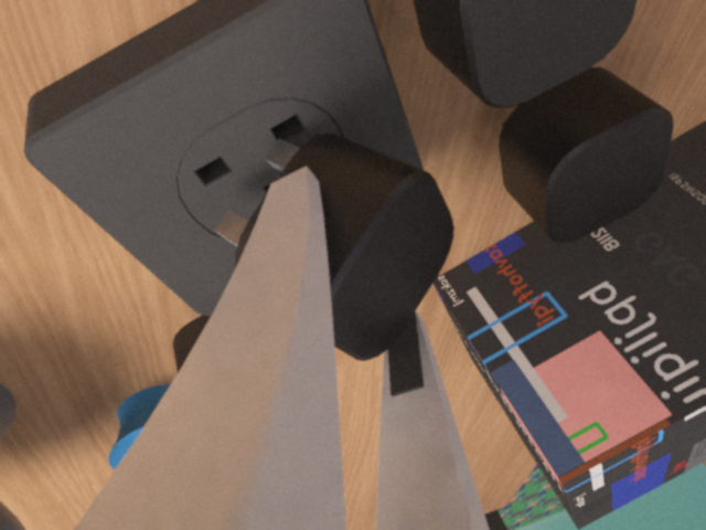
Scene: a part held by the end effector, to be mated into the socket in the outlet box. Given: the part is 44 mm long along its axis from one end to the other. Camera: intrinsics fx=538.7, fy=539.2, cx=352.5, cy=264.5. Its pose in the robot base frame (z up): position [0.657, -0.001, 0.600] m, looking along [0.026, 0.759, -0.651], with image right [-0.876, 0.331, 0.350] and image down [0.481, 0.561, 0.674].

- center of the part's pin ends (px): (268, 204)
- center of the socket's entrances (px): (267, 176)
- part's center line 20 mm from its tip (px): (322, 234)
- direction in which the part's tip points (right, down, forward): [-0.75, -0.42, 0.50]
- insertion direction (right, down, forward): [-0.35, -0.67, 0.65]
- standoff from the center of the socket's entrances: 6 mm
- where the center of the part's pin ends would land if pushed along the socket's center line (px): (263, 192)
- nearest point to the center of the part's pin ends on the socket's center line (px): (272, 188)
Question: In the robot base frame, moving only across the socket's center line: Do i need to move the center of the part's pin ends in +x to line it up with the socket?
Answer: no
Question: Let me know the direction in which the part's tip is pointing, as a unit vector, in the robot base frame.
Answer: [0.47, -0.11, -0.88]
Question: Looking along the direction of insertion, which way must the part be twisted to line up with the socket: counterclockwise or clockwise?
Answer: clockwise
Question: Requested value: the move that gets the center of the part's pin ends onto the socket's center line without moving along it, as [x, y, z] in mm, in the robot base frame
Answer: [-3.3, -4.0, 0.0]
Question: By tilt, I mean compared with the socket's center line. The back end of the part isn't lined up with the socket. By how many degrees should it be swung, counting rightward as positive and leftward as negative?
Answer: -29°
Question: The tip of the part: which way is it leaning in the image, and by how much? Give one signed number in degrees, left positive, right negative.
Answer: 29°
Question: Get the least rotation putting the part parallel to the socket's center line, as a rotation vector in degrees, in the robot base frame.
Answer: [6, 28, 0]
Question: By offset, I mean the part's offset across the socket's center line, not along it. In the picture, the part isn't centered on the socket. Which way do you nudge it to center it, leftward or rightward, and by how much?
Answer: Rightward, 3 mm
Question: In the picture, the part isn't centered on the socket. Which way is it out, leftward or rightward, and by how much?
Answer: Leftward, 3 mm
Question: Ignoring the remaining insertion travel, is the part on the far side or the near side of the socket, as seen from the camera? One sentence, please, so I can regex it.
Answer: It is on the far side.
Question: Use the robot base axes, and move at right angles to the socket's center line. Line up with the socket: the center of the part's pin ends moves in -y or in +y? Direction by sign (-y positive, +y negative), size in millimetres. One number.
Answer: 4
